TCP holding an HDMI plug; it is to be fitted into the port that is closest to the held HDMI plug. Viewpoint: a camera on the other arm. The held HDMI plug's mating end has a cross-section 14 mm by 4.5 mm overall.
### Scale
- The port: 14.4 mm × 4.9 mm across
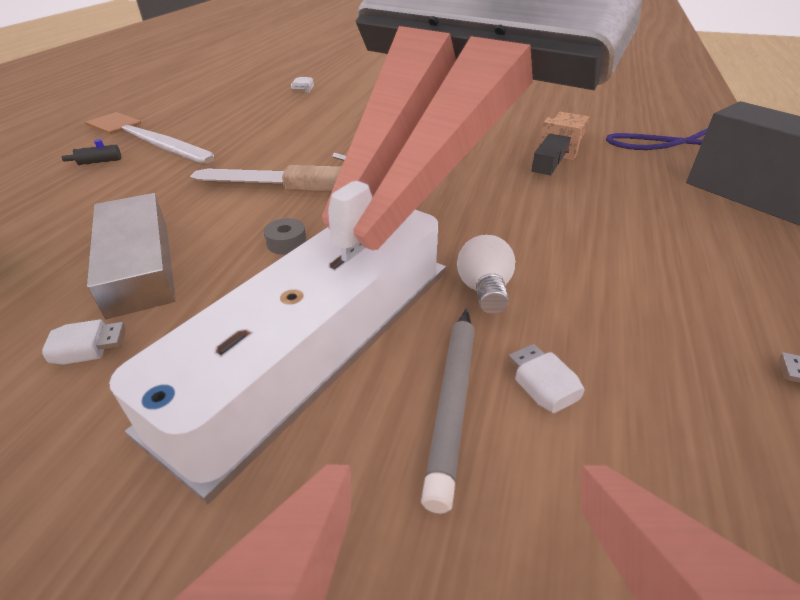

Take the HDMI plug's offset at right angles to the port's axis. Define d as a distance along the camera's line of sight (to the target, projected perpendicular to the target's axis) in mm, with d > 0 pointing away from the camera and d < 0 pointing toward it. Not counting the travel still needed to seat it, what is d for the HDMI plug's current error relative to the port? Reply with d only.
-6.6
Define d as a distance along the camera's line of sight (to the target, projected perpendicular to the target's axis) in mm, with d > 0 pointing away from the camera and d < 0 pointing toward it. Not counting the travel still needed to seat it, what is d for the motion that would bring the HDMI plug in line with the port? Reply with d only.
6.6
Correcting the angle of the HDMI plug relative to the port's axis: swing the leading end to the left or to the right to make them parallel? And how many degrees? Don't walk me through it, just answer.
right, 2.1 deg
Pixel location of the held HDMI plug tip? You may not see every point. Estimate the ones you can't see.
[353, 253]
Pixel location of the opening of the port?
[340, 260]
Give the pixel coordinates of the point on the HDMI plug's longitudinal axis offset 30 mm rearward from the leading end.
[350, 191]
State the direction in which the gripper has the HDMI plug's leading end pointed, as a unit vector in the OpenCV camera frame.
[-0.03, 0.75, 0.66]
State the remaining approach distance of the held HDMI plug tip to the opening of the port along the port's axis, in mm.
7.8 mm
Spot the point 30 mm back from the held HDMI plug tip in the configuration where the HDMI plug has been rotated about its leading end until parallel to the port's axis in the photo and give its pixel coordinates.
[347, 190]
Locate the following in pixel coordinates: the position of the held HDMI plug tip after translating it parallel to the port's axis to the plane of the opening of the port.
[354, 267]
